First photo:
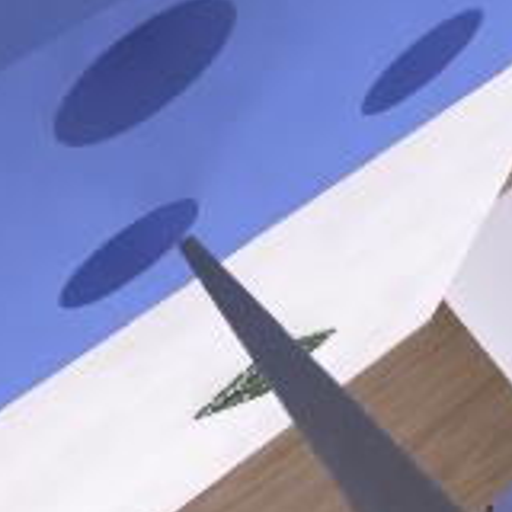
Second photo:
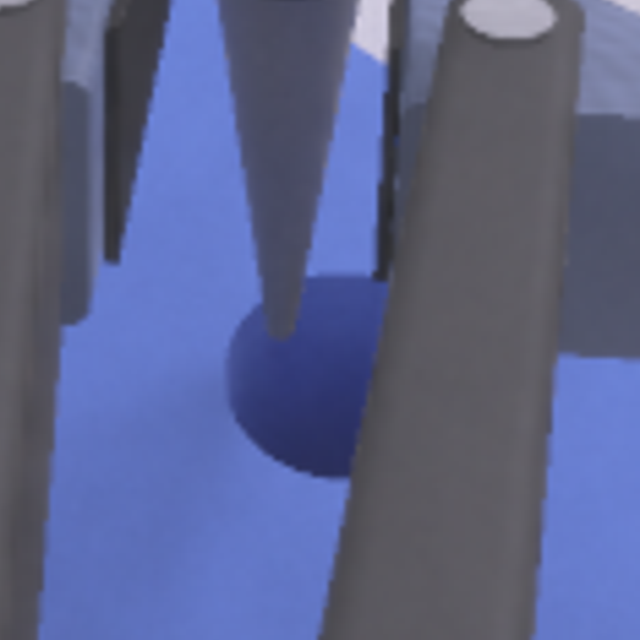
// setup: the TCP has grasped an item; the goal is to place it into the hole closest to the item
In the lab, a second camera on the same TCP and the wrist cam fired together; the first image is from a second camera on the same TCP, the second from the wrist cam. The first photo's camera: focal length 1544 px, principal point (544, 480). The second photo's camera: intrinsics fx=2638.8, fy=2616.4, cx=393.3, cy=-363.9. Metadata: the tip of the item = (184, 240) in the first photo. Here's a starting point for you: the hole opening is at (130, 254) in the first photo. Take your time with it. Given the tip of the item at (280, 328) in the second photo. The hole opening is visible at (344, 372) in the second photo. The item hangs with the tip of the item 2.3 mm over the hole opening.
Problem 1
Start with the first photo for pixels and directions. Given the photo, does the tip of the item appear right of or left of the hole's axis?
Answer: Right
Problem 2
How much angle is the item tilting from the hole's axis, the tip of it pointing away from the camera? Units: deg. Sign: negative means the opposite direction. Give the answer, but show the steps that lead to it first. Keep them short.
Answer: If it were straight, the item would be seen about 75° from end-on
It's seen about 75° from end-on
Its back end leans 75 - 75 = 0°
Answer: 0
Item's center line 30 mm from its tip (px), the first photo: (361, 459)
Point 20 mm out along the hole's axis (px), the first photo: (249, 400)
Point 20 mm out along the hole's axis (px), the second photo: (353, 209)
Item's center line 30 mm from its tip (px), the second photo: (286, 70)
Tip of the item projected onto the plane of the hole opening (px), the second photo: (280, 346)
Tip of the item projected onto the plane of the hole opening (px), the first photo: (170, 223)
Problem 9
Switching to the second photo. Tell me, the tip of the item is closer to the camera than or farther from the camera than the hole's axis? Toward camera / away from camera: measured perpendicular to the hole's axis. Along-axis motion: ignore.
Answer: Farther
